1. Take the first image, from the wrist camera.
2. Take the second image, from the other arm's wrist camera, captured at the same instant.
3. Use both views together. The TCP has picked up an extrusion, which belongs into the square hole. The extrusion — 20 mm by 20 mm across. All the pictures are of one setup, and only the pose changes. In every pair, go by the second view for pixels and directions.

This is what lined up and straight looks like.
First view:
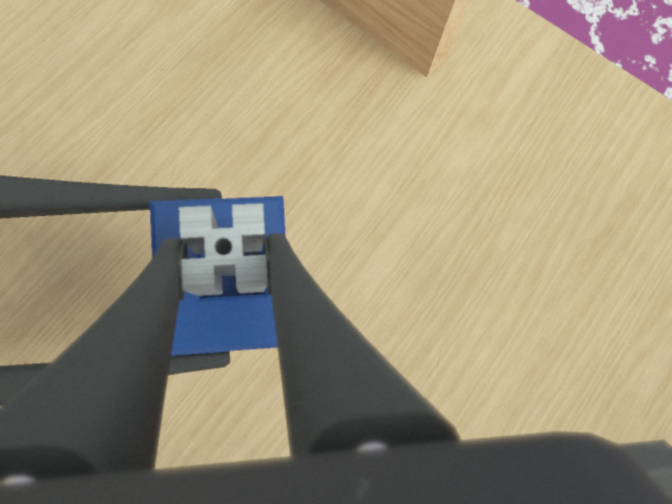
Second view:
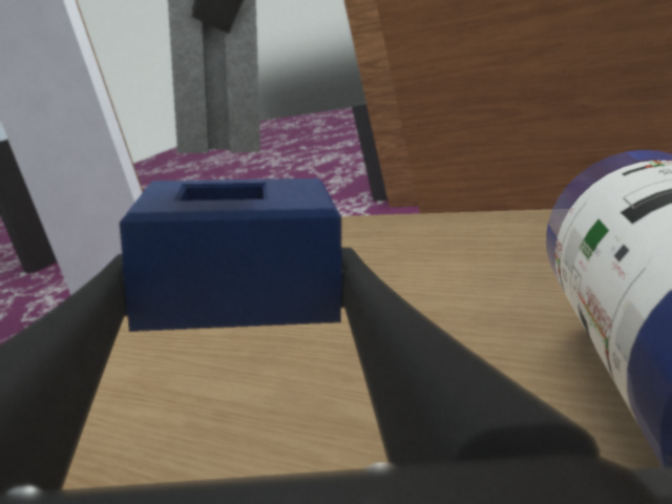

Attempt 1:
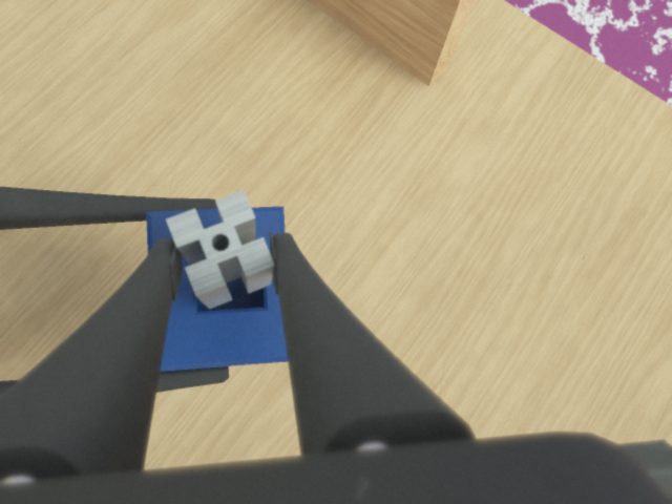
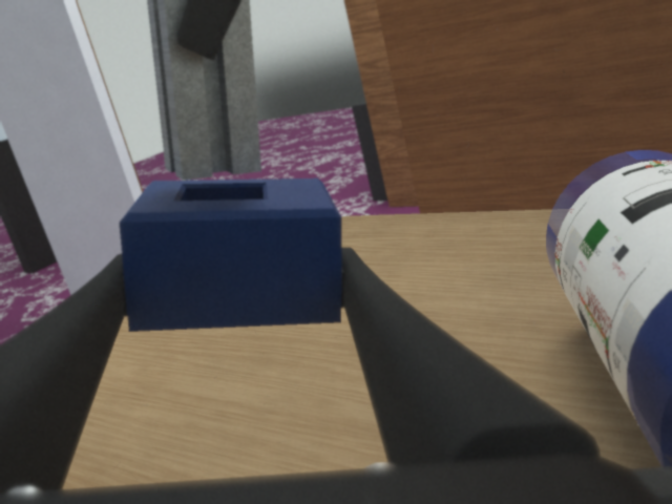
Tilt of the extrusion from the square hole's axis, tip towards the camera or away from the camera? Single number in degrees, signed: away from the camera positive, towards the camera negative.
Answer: 0
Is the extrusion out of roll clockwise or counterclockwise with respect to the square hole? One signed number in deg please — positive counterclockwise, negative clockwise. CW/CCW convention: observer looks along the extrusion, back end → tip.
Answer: 19
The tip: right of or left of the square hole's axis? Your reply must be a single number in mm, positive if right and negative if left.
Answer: -2.5
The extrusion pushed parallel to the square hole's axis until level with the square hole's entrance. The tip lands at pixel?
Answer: (213, 191)

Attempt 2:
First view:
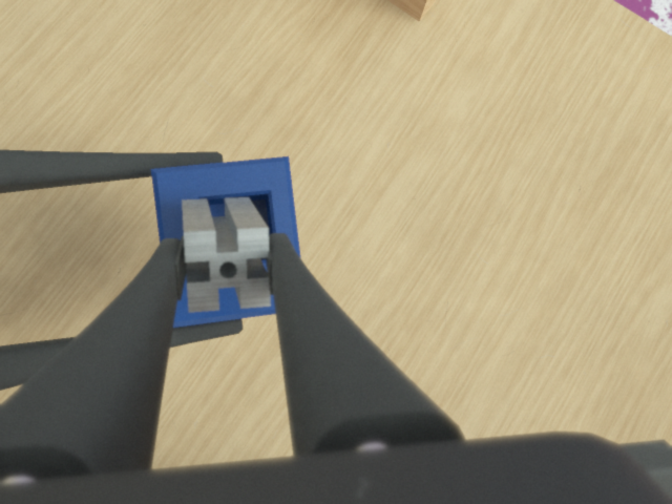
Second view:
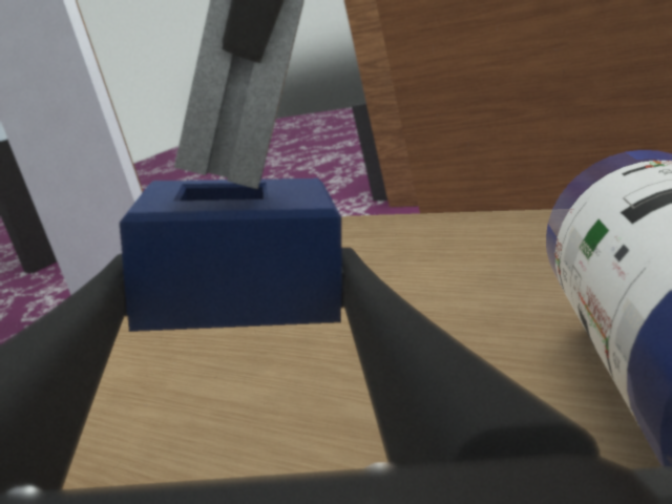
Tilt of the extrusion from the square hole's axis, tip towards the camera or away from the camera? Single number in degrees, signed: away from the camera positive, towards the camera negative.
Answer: -2
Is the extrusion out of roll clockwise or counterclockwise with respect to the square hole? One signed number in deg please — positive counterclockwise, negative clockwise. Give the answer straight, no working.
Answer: -4
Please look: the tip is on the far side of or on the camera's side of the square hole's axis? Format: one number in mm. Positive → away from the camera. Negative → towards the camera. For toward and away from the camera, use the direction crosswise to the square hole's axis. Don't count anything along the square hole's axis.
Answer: -6.7
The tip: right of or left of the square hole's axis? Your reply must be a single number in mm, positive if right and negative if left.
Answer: -0.4
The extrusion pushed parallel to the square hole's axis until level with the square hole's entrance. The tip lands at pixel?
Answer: (221, 196)

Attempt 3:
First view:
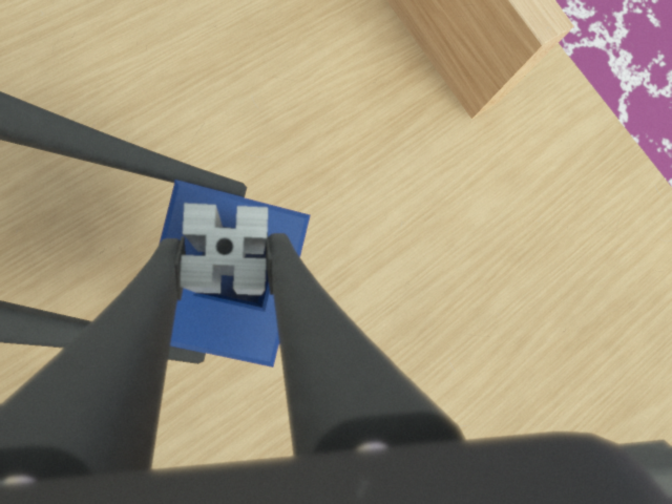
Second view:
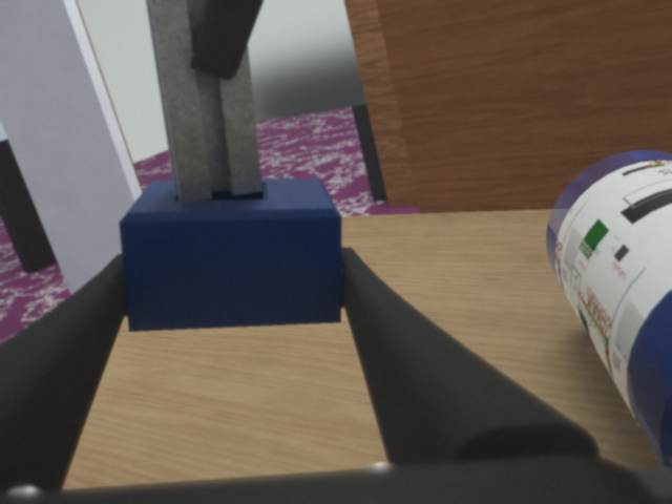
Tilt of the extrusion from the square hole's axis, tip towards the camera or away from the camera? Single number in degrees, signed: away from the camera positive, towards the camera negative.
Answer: 5
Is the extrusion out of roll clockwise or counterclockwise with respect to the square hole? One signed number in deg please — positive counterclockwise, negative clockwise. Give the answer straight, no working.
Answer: 11
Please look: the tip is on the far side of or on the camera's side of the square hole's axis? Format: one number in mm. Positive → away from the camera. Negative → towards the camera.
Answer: -2.7
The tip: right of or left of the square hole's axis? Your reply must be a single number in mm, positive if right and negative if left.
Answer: -1.6
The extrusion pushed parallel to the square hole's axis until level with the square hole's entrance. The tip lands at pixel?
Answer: (216, 193)
